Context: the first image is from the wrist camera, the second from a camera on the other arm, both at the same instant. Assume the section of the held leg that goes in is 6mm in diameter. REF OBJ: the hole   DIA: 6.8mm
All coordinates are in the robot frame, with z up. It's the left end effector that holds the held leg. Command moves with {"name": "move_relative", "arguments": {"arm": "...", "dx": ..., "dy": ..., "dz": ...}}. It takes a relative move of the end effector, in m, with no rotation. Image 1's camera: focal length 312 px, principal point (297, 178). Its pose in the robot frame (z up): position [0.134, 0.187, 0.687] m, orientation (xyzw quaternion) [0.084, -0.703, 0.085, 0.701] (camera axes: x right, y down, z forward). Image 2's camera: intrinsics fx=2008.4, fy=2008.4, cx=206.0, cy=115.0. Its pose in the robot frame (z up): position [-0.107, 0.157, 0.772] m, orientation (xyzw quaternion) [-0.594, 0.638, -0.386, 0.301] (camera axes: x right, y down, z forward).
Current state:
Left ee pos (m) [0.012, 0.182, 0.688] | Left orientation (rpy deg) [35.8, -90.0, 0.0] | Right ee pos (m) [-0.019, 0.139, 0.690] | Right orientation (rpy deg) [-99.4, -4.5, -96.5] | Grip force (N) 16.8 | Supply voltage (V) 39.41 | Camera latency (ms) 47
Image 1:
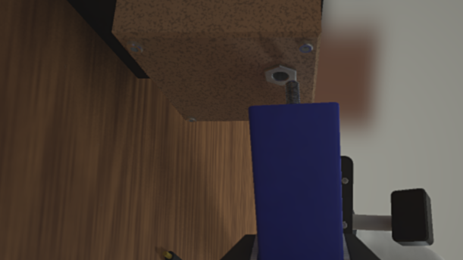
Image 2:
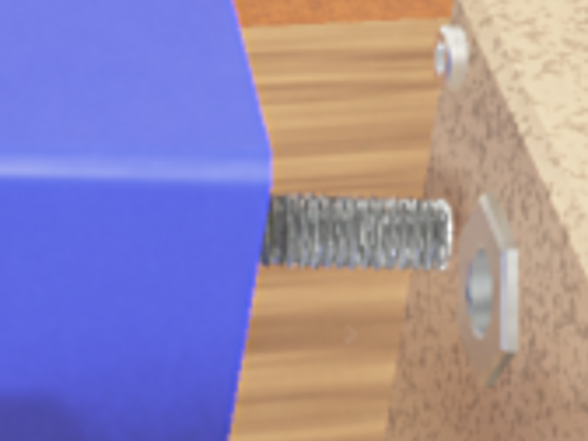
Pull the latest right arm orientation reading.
[-99.4, -4.5, -96.5]
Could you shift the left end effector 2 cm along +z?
{"name": "move_relative", "arguments": {"arm": "left", "dx": 0.000, "dy": 0.000, "dz": 0.020}}
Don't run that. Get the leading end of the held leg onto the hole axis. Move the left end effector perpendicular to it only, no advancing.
{"name": "move_relative", "arguments": {"arm": "left", "dx": 0.000, "dy": 0.000, "dz": -0.005}}
